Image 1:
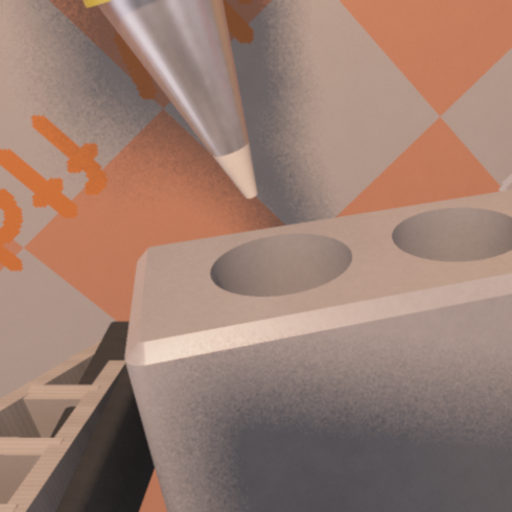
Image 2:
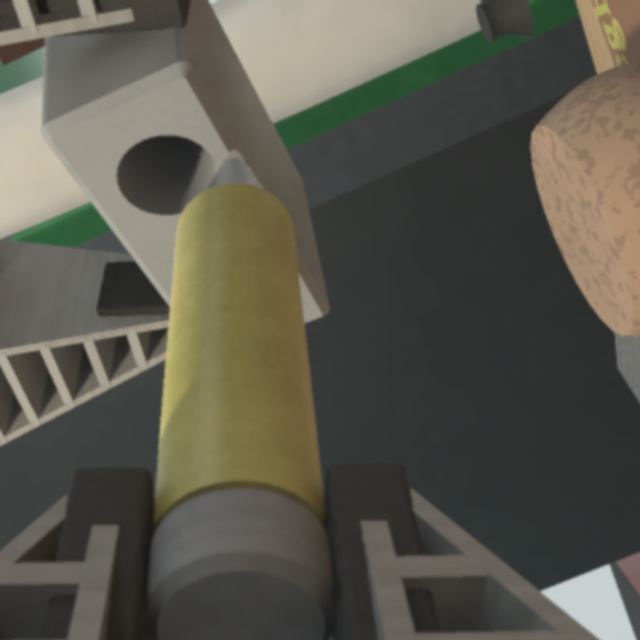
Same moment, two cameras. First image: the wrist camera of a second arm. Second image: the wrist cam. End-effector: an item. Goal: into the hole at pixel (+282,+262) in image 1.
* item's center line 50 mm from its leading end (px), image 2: (236, 337)
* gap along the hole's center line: 4.1 mm
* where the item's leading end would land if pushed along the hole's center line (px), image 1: (256, 225)
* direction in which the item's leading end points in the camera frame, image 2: [-0.02, -0.60, 0.80]
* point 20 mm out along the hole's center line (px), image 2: (173, 262)
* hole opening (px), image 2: (166, 176)
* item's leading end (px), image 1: (251, 195)
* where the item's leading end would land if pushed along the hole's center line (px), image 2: (231, 138)
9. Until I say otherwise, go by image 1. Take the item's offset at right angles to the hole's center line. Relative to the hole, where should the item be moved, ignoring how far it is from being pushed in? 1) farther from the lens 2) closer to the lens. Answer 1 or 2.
2
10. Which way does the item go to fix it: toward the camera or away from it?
Toward the camera, 12.1 mm.
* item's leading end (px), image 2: (234, 154)
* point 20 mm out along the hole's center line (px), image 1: (256, 84)
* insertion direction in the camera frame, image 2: [-0.10, -0.76, 0.64]
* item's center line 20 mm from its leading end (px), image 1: (181, 38)
